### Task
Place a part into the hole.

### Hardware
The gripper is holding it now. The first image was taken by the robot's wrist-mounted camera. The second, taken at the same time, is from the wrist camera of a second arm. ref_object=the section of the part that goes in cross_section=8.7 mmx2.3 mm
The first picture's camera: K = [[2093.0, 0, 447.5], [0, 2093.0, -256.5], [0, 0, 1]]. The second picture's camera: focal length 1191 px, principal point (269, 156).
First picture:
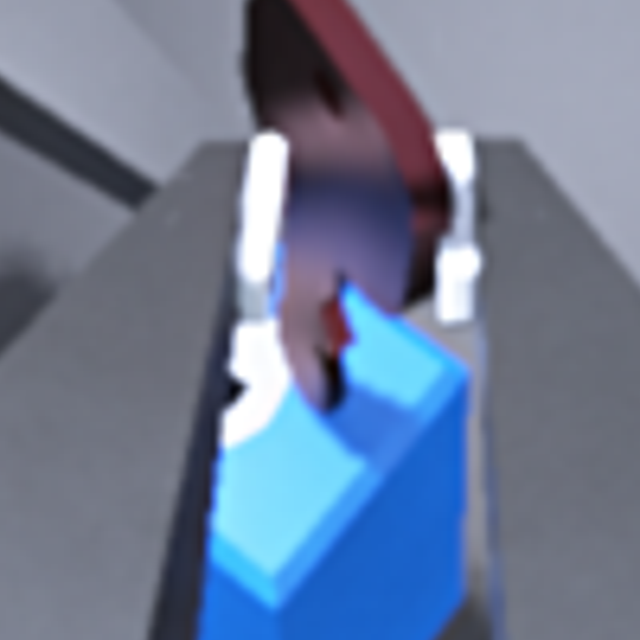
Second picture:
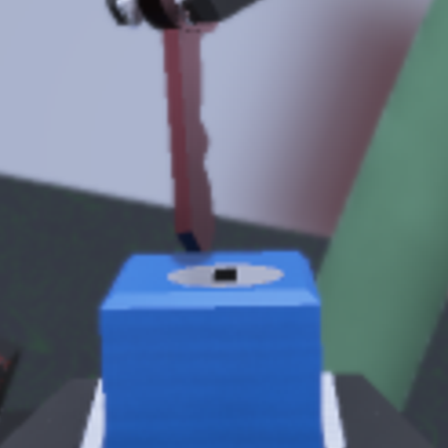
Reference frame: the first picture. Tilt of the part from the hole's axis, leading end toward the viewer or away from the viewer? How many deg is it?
Away, 2 degrees
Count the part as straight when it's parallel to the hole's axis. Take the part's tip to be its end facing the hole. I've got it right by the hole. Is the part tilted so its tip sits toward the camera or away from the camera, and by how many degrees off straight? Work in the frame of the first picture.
Tip away from the camera, 2°
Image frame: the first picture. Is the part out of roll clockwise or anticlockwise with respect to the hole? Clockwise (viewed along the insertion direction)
Clockwise
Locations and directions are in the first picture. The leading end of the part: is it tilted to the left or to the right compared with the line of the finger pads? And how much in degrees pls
Left, 6 degrees
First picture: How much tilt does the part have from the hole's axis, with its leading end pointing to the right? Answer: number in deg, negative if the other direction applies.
-5
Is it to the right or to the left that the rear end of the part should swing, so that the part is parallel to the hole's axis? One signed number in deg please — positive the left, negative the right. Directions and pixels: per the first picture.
5
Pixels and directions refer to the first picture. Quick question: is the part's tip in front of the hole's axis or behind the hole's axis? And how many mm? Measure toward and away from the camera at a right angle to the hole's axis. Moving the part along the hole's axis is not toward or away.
In front, 4.1 mm
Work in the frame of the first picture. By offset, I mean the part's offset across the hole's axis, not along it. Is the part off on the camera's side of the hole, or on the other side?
the camera's side
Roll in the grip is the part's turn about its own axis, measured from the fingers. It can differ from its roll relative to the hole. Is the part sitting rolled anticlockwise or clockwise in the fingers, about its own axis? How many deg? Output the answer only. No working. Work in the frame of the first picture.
Anticlockwise, 32 degrees
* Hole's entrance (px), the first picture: (202, 368)
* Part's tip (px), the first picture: (308, 386)
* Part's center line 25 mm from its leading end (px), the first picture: (327, 244)
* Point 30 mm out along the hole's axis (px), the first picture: (171, 187)
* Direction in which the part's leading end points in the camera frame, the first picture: [-0.11, 0.66, 0.74]
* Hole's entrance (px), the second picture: (225, 275)
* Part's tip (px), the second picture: (198, 251)
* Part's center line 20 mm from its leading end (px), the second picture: (187, 102)
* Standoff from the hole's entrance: 1.6 mm
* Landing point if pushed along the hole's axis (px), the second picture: (198, 263)
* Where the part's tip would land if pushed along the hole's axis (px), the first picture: (309, 394)
